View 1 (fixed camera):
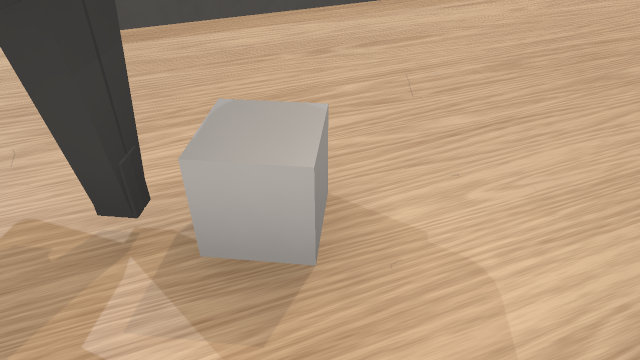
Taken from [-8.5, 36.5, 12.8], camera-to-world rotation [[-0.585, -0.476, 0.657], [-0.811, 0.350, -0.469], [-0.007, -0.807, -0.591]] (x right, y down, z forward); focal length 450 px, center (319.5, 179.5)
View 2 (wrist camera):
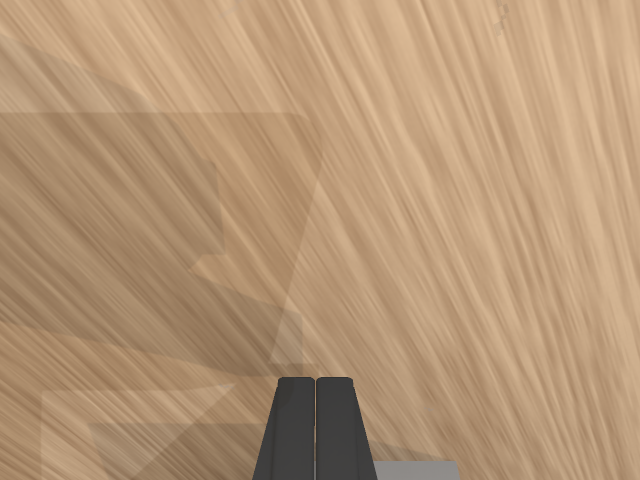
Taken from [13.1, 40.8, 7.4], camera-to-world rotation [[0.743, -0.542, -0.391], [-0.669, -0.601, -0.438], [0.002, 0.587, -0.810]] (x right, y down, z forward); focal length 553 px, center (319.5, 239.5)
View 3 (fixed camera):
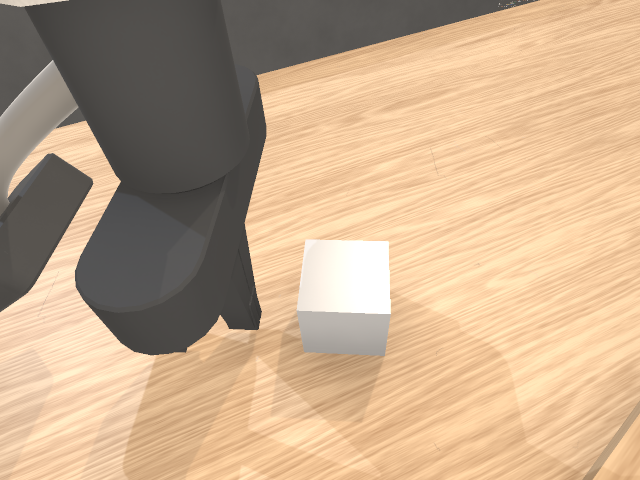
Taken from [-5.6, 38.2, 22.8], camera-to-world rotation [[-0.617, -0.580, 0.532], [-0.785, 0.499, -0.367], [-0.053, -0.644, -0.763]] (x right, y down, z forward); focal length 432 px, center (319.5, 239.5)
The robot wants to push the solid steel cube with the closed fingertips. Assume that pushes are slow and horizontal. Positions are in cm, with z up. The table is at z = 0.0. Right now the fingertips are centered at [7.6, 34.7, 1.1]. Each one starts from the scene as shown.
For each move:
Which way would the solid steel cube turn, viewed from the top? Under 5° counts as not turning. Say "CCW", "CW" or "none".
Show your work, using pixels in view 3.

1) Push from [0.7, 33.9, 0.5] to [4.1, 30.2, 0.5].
Center of mass: [345, 297]
Path: [332, 408] to [344, 322]
The line of the push goes through the center of mass.
That leaves almost no lever to turn it.
Answer: none

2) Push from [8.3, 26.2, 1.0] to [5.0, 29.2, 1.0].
Center of mass: [345, 297]
Path: [349, 240] to [347, 297]
Looking along the push, its line passes 0.1 cm left of the center of mass.
That leaves almost no lever to turn it.
Answer: none

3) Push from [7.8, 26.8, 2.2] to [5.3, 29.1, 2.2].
Center of mass: [345, 297]
Path: [348, 237] to [346, 283]
The line of the push goes through the center of mass.
That leaves almost no lever to turn it.
Answer: none

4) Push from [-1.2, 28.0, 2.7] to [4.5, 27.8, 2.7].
Center of mass: [345, 297]
Path: [448, 348] to [372, 273]
Looking along the push, its line passes 2.0 cm right of the center of mass.
Pushing on the right turns it counterclockwise.
Answer: CCW

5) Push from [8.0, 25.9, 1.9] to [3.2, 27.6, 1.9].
Center of mass: [345, 297]
Path: [356, 232] to [390, 294]
Looking along the push, its line passes 2.6 cm left of the center of mass.
Pushing on the left turns it clockwise.
Answer: CW

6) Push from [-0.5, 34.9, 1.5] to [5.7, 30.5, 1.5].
Center of mass: [345, 297]
Path: [331, 436] to [323, 297]
Looking along the push, its line passes 1.2 cm left of the center of mass.
Pushing on the left turns it clockwise.
Answer: CW

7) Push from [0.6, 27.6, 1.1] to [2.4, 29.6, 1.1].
Center of mass: [345, 297]
Path: [421, 333] to [372, 331]
Looking along the push, its line passes 1.4 cm left of the center of mass.
Pushing on the left turns it clockwise.
Answer: CW
